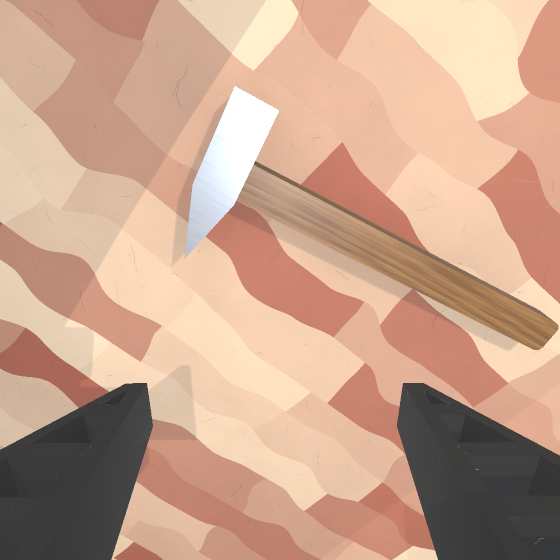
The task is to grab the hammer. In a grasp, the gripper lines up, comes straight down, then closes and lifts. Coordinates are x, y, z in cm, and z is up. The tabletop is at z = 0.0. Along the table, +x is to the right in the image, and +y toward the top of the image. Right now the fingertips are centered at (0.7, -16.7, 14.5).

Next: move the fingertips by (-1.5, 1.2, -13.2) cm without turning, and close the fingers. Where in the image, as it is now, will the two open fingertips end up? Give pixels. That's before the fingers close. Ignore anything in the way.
(190, 212) and (299, 212)

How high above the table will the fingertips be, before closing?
1.2 cm

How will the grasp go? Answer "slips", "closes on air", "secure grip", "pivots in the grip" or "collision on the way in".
collision on the way in
